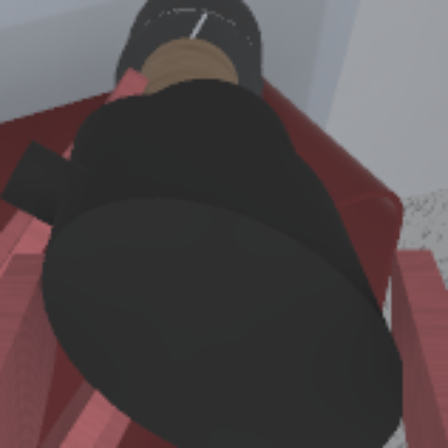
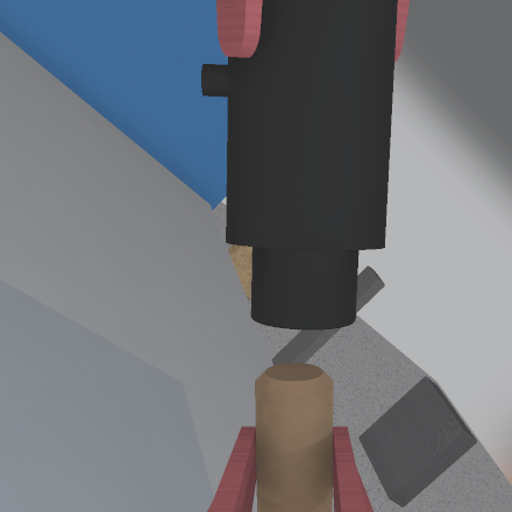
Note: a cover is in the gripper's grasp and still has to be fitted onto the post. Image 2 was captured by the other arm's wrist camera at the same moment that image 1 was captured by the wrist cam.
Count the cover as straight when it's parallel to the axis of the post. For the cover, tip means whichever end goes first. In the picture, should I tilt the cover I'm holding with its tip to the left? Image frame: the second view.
No
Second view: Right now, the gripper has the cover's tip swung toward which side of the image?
Left
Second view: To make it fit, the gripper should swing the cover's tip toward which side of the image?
Right
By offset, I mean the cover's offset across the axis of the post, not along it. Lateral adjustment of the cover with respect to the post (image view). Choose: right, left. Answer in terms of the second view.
Left
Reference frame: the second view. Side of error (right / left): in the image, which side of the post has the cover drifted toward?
Right
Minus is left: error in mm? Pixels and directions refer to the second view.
1.9 mm
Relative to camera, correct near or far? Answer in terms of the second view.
Near
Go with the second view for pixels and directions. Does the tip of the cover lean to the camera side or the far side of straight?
It leans to the camera side, by 2°.
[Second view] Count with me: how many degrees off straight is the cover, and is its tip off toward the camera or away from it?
2 degrees, toward the camera.
